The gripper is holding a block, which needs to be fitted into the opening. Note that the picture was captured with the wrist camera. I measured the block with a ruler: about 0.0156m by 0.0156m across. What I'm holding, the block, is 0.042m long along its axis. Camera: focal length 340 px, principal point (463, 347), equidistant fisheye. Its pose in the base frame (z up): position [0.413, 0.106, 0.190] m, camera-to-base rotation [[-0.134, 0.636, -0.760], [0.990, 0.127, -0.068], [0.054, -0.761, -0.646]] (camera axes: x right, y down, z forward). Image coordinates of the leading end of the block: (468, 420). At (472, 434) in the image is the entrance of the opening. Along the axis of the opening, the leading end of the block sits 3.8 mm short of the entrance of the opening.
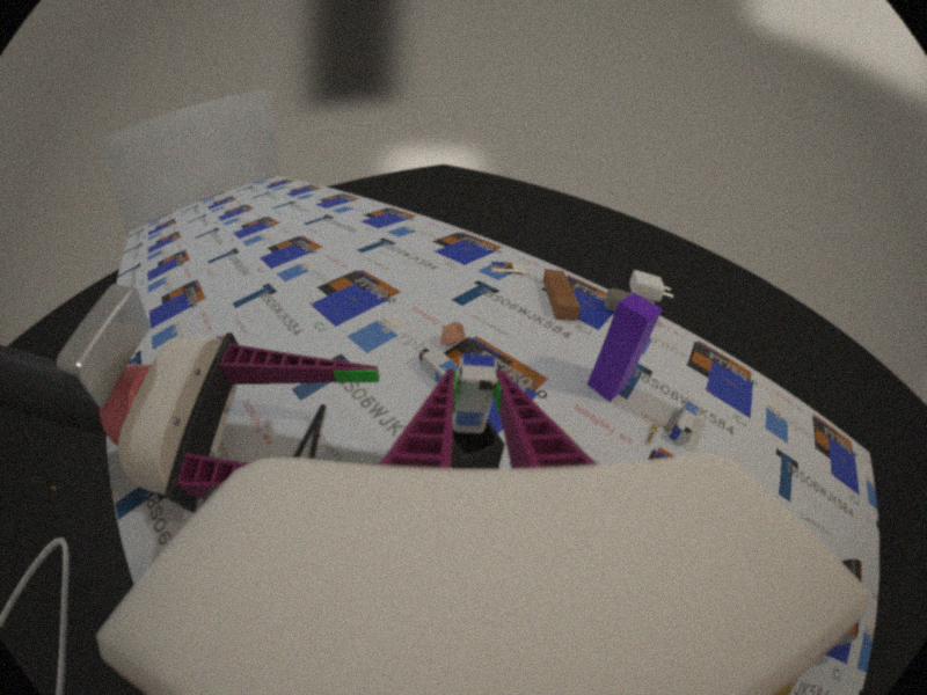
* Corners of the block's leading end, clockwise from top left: (455, 408), (481, 409), (481, 432), (454, 431)
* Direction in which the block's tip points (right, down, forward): [-0.09, 0.69, 0.72]
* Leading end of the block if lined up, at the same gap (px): (473, 430)
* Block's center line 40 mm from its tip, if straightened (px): (474, 363)
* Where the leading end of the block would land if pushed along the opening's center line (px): (467, 424)

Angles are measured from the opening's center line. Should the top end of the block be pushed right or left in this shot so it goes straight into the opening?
Left.

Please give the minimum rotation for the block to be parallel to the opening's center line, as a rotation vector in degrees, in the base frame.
[3, -5, 0]

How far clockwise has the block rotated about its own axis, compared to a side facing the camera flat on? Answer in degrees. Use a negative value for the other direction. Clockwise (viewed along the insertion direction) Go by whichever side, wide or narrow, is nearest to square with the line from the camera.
-9

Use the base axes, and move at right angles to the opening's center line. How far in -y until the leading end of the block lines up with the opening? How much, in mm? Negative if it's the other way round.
-3.2

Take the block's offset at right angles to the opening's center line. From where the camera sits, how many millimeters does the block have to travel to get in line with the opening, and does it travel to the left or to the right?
3.0 mm, to the right

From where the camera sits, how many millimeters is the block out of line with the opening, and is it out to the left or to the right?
3.0 mm, to the left

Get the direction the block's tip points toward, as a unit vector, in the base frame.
[-0.09, -0.05, -0.99]

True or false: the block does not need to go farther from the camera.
True

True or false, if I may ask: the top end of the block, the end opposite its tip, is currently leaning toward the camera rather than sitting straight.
True

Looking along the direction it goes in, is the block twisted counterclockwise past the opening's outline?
No.

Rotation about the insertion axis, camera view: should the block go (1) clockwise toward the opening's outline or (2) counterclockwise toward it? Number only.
2

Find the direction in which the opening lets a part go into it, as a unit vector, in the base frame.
[0.00, 0.00, -1.00]
